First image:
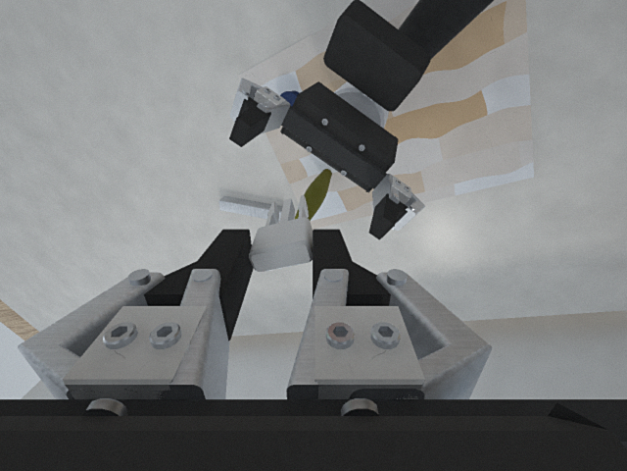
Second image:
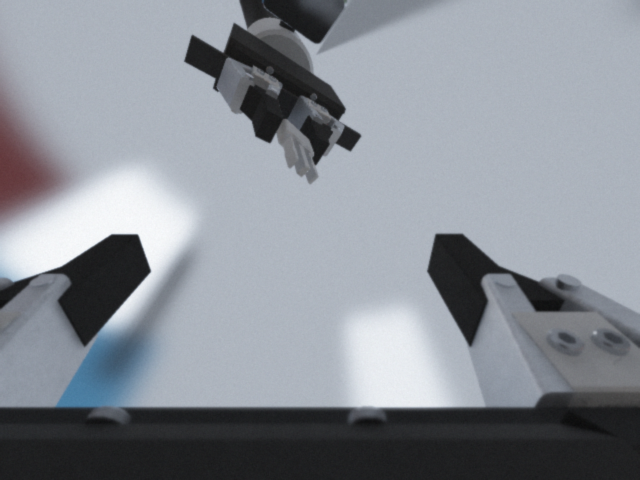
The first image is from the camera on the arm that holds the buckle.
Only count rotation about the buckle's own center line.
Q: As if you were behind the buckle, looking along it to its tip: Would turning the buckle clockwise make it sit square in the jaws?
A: Yes
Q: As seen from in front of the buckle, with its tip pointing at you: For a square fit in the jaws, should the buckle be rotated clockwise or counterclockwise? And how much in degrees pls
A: Counterclockwise, 14 deg
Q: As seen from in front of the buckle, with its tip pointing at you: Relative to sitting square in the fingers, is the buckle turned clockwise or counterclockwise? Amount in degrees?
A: Clockwise, 14 deg
